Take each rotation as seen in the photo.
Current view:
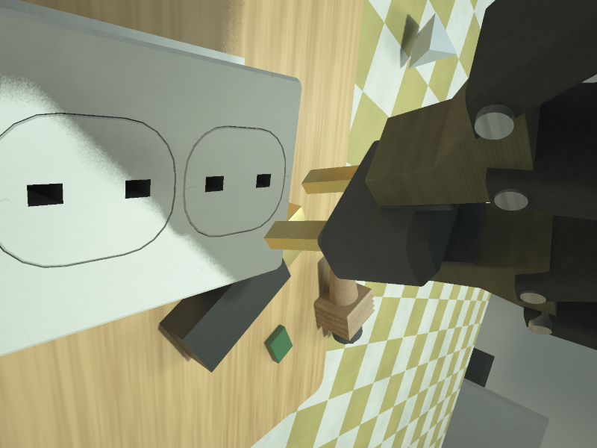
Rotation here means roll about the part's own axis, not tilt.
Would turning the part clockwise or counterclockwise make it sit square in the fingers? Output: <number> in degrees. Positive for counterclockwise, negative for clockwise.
+10

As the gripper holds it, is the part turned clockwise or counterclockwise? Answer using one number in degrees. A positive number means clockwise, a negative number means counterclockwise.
+10
